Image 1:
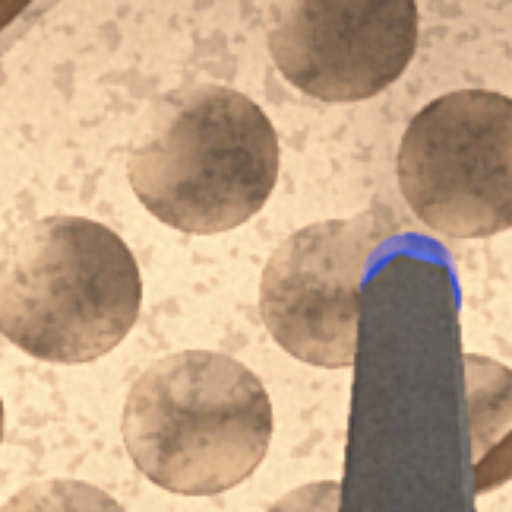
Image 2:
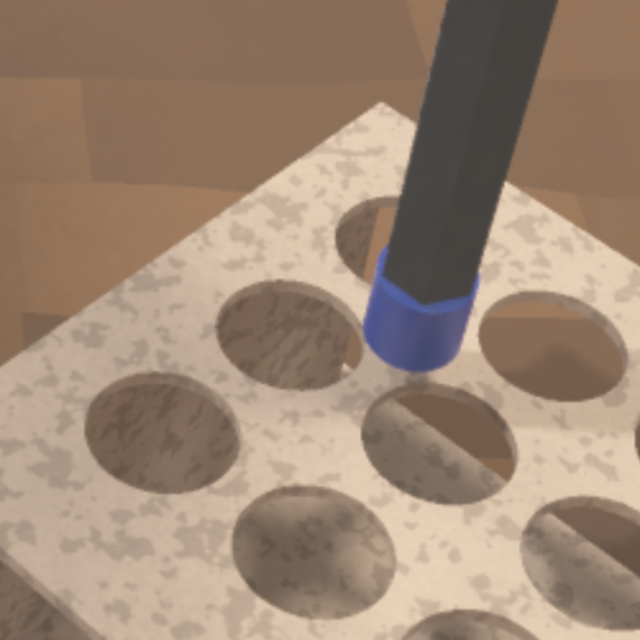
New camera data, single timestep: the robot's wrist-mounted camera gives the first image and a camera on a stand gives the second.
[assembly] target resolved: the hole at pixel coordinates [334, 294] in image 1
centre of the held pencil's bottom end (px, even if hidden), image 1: (410, 279)
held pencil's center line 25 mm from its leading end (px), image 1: (410, 331)
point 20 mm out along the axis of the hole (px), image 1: (346, 339)
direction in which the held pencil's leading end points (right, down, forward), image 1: [0.01, -0.13, 0.99]
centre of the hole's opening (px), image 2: (439, 442)
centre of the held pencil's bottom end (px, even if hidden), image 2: (410, 338)
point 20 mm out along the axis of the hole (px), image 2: (478, 309)
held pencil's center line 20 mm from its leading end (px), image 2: (444, 210)
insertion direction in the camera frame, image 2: [-0.06, 0.73, 0.69]
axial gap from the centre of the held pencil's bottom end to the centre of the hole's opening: 8 mm
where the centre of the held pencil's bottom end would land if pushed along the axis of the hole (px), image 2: (398, 386)
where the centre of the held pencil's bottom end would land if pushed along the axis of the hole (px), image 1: (404, 264)

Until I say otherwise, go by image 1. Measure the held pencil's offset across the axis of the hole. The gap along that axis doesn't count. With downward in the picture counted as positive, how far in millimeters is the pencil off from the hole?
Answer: -3 mm

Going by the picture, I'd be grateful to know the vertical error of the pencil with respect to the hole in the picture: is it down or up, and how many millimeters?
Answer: Up, 3 mm

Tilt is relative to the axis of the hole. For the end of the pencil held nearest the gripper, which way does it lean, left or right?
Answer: left

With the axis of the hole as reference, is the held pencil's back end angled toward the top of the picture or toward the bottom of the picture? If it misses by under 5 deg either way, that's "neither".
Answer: neither

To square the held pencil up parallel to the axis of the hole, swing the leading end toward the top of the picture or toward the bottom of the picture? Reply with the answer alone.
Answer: up

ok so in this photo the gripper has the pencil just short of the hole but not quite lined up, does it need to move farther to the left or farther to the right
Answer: farther to the left

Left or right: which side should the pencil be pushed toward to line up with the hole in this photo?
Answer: left
